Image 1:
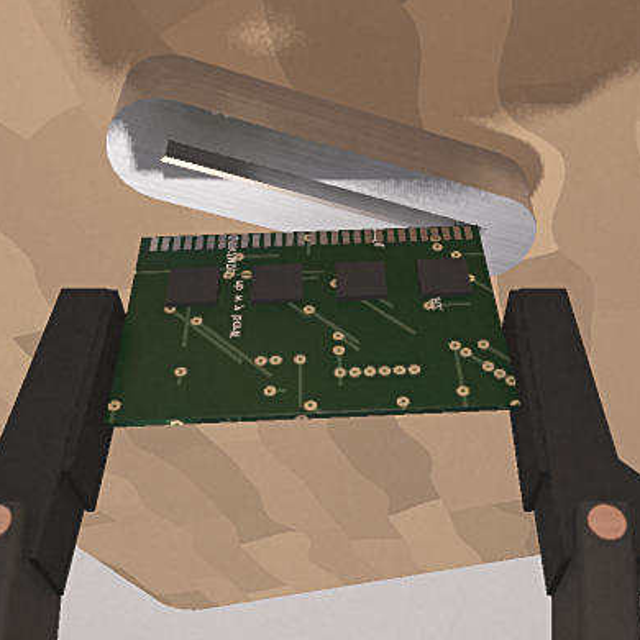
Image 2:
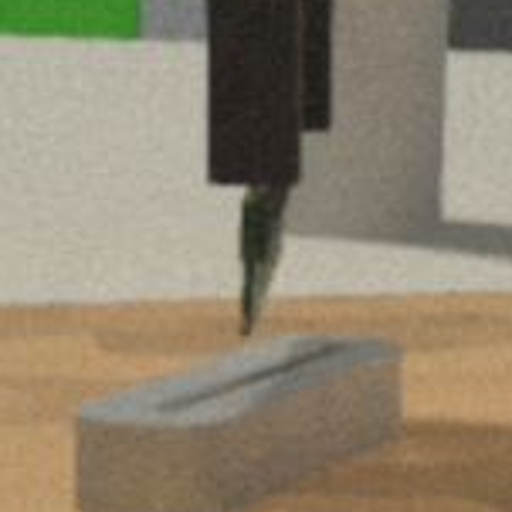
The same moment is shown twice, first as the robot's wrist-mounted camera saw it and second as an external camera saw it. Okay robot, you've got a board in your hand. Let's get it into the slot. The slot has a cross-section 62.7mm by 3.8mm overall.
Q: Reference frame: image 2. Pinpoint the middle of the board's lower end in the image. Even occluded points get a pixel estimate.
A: [261, 293]

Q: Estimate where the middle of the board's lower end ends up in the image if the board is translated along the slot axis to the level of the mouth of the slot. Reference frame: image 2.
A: [260, 372]

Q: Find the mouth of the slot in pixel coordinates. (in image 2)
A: [251, 376]

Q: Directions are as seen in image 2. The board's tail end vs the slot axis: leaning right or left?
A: right

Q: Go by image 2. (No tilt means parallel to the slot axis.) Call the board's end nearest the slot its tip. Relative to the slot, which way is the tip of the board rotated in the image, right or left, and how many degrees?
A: Left, 2 degrees

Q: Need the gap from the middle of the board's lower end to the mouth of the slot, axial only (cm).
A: 1.2 cm

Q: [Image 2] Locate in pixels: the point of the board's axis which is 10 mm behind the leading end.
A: [265, 227]

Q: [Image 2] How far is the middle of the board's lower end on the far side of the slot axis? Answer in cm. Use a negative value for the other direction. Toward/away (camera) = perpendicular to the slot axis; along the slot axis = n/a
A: 0.3

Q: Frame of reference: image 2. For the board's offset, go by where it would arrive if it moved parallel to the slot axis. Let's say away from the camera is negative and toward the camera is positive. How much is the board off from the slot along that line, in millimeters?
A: -3 mm

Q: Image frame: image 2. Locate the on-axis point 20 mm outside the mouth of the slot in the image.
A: [253, 242]

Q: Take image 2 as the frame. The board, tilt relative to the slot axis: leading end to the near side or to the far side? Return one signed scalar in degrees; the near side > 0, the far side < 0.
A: -3

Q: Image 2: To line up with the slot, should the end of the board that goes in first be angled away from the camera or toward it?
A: toward

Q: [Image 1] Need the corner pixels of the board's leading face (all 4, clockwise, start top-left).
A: [147, 236], [472, 224], [471, 231], [149, 243]

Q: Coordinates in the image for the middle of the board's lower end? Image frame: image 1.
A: [311, 233]

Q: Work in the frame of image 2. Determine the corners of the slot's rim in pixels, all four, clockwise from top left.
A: [147, 409], [322, 344], [345, 346], [172, 411]

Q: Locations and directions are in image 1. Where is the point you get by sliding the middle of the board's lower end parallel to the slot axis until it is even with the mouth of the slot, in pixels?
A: [313, 191]

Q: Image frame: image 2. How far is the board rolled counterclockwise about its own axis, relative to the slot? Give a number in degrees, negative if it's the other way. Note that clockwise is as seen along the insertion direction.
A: 20

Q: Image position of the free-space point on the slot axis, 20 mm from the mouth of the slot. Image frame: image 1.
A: [328, 269]

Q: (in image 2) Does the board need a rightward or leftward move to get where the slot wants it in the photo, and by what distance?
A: Leftward, 1 mm

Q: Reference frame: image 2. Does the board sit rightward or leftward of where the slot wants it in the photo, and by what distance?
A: Rightward, 1 mm

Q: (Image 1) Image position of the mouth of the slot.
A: [330, 195]

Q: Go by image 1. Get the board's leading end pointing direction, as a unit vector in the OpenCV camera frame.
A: [-0.05, -0.74, 0.67]

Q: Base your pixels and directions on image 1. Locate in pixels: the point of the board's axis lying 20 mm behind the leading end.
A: [312, 312]
